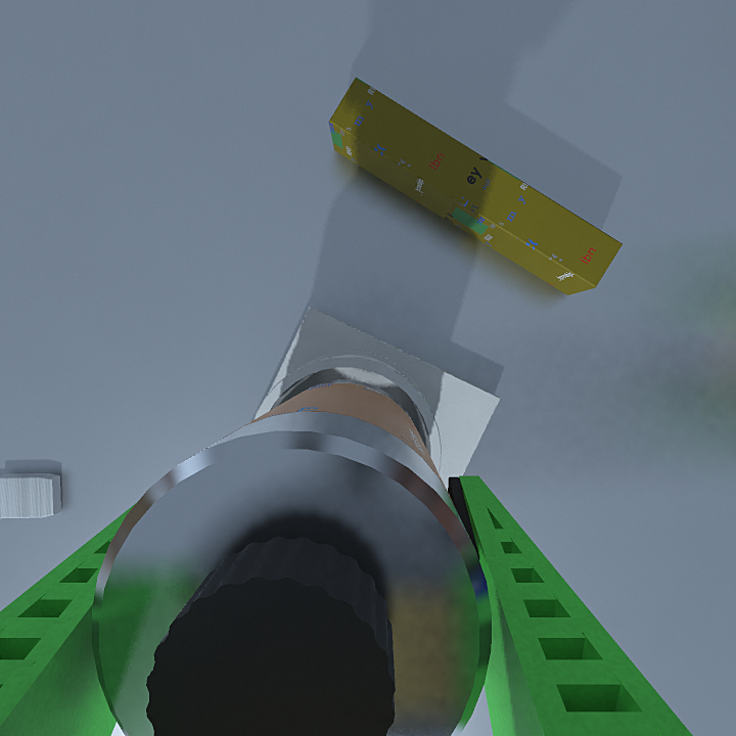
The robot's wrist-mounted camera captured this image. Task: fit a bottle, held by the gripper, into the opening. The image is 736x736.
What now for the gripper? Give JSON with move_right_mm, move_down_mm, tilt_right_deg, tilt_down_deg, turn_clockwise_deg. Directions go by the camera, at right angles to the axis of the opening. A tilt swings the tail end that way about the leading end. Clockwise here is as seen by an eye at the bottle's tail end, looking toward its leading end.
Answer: {"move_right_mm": 0.0, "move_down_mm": -0.7, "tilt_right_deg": 0, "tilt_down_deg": 0, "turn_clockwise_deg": 0}

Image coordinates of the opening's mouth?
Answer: [344, 453]

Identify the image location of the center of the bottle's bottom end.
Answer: [344, 455]

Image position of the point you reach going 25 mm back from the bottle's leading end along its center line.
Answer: [339, 472]

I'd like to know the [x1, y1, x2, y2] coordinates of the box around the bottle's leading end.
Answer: [274, 385, 415, 525]

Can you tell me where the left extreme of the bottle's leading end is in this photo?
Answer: [274, 455]

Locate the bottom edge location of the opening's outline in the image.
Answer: [344, 538]

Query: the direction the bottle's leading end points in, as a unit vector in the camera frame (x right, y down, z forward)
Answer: [0.00, -0.03, 1.00]

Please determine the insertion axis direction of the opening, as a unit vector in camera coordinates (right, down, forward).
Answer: [0.00, -0.03, 1.00]

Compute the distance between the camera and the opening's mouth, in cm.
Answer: 18.8 cm

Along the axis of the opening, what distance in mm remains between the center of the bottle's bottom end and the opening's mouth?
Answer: Hard to tell when looking along the axis: about 0 to 5 mm. A side view would help.

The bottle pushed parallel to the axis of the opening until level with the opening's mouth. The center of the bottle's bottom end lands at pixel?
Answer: [344, 455]

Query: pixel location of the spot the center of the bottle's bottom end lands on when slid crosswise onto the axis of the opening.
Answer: [344, 453]

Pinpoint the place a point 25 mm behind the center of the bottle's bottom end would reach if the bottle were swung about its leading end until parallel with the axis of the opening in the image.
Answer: [339, 472]
